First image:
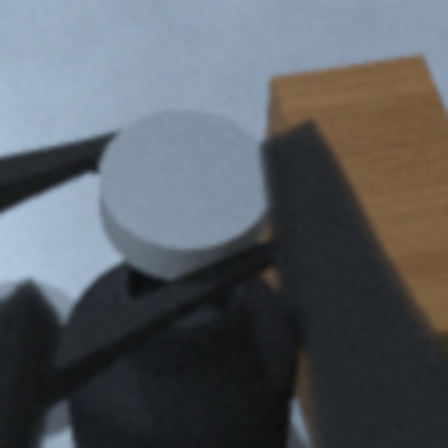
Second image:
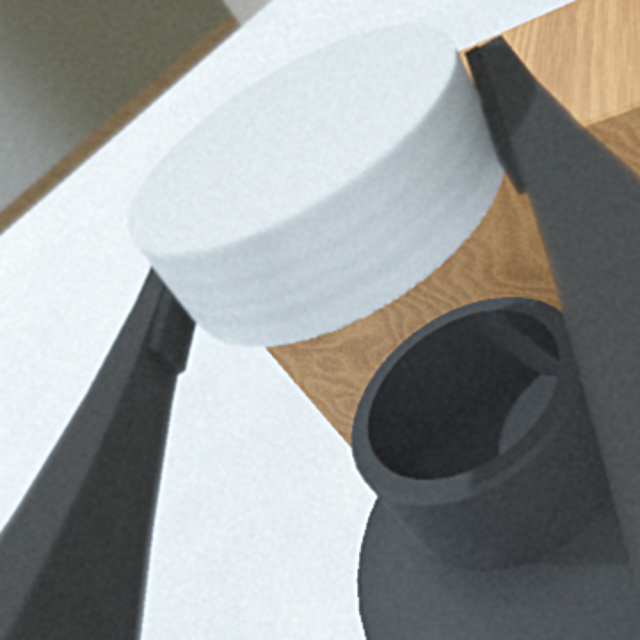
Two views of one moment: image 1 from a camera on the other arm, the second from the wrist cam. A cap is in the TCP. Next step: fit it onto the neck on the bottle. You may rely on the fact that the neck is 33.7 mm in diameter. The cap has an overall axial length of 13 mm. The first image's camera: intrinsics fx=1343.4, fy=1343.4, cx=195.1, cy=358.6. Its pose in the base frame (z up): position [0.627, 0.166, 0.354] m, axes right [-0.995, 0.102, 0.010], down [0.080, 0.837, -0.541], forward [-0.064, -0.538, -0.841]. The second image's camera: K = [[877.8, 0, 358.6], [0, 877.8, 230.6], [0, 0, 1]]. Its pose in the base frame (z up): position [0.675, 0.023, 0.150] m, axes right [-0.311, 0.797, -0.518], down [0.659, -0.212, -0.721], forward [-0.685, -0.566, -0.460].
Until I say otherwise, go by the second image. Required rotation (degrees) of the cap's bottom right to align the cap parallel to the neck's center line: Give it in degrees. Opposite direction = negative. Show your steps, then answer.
Bottom at (342, 220)
10 mm back along its center line: (299, 150)
If it were straight, that would be at (294, 153)
The difference has a component of 5.6 px right
At about 9.21 px/mm, that's 5.6 / 9.21 = 0.6 mm
Its back end leans asin(0.6 / 10) = 3° that way, so its bottom points left
Answer: 3

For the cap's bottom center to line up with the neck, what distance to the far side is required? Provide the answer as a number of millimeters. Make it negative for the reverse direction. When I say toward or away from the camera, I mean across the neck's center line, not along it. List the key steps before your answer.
The second image: bottom at (342, 220), neck at (459, 388)
The first image: bottom at (183, 210), neck at (180, 282)
Let g be the gap along the axis, d the offset away from the second image's camera, and s the offset to the right in the second image
s ≈ 0.6 mm
In the second image it looks 22.8 mm out along the axis: 0.77 g + 0.63 d = 22.8
In the first image it looks 0.7 mm across the axis (right is positive): 0.7 d + 0.72 s = 0.7
Solving: g = 29.3 mm, d = 0.4 mm
Answer: -0.4
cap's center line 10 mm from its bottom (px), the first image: (185, 185)
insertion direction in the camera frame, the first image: [-0.01, 0.54, 0.84]
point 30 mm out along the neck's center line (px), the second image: (335, 219)
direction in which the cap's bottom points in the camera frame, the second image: [0.46, 0.75, 0.48]
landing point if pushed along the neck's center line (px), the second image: (461, 384)
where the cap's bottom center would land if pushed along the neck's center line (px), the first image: (183, 283)

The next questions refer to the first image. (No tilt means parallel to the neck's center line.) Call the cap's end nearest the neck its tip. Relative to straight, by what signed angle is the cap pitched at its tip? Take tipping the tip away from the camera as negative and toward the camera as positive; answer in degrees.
-3°
